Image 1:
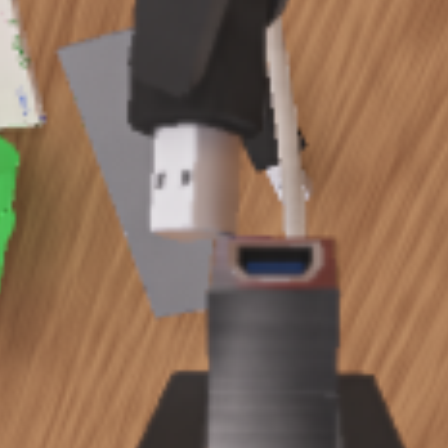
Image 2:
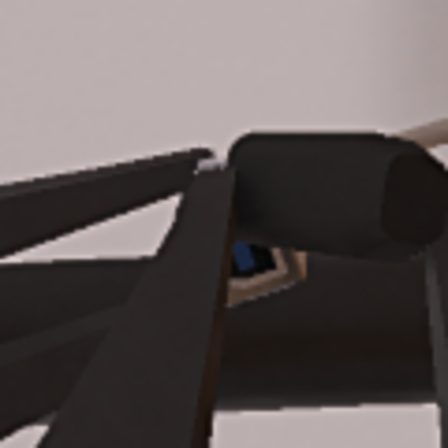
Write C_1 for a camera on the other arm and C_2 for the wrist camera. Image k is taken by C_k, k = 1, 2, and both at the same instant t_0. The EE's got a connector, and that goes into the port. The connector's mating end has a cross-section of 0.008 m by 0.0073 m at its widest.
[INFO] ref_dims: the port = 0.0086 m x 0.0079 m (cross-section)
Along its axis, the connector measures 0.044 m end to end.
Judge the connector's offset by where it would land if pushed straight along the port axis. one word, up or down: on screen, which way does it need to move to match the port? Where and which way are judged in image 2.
down

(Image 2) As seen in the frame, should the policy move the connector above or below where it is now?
Below
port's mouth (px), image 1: [274, 261]
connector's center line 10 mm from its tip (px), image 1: [194, 148]

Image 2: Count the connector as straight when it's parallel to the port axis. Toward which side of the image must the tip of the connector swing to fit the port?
Right

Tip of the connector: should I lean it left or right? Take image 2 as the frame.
Right.

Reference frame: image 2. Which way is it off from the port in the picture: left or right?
Left

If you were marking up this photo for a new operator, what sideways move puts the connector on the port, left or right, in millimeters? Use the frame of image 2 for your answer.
Right, 2.7 mm

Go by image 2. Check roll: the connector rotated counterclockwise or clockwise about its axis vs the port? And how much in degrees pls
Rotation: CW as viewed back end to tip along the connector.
34° clockwise
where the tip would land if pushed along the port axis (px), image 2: [219, 182]

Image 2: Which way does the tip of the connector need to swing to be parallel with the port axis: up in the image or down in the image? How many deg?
9° up

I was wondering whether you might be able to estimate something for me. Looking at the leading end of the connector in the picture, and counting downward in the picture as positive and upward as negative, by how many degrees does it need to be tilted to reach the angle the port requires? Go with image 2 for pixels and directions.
-9°
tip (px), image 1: [189, 234]
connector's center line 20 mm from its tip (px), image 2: [297, 192]
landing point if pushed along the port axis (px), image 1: [190, 257]
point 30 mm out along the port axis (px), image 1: [278, 4]
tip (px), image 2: [217, 187]
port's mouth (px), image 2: [239, 248]
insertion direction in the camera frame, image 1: [-0.03, 0.92, 0.38]
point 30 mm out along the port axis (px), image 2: [225, 322]

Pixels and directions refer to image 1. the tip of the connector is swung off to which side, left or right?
left

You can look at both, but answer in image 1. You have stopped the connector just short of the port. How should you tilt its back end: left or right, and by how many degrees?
Left, 2°
